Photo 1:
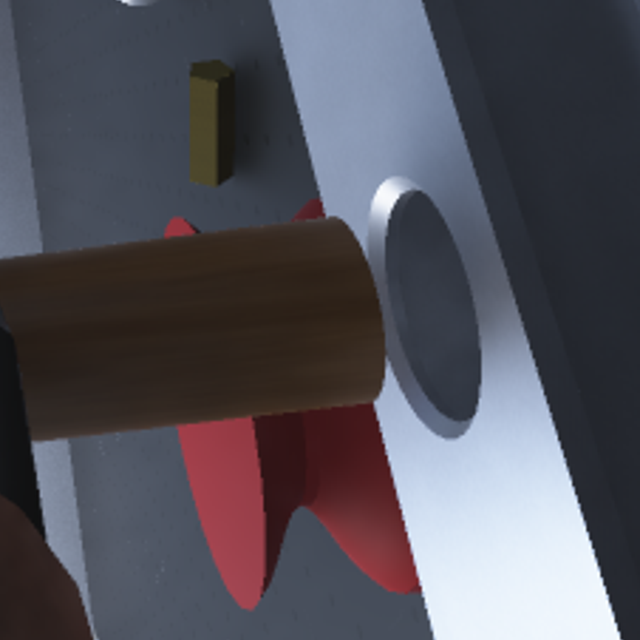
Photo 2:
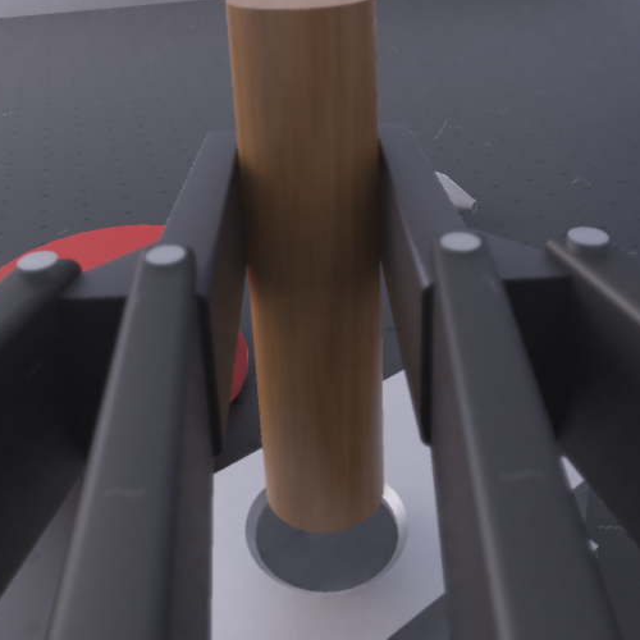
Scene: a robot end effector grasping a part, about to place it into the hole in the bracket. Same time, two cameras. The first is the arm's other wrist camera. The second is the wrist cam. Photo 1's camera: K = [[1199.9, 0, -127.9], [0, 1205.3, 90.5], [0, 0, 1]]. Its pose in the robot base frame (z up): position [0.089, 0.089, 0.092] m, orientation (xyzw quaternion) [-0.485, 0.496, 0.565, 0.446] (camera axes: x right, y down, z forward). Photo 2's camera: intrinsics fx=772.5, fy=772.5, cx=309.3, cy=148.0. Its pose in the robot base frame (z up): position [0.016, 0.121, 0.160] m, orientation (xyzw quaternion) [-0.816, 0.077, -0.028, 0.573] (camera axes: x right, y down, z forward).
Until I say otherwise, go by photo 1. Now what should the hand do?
It's lined up and straight, so guide it straight in.
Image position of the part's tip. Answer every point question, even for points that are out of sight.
(348, 308)
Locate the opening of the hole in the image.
(418, 305)
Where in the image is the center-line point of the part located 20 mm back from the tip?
(199, 326)
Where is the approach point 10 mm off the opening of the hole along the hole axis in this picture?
(342, 314)
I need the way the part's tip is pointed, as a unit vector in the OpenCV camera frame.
[0.99, -0.13, -0.05]
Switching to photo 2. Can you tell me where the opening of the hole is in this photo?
(326, 522)
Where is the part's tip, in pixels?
(325, 485)
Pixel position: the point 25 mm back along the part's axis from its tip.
(320, 385)
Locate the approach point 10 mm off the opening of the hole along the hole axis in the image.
(324, 485)
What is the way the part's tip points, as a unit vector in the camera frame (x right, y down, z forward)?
[0.05, 0.94, 0.34]
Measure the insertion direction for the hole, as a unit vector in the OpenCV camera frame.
[0.04, 0.94, 0.34]
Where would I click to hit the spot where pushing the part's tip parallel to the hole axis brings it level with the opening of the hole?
(326, 517)
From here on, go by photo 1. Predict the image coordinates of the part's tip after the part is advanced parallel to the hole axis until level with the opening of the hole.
(413, 300)
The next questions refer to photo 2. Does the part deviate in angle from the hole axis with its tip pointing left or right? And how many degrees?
0 degrees
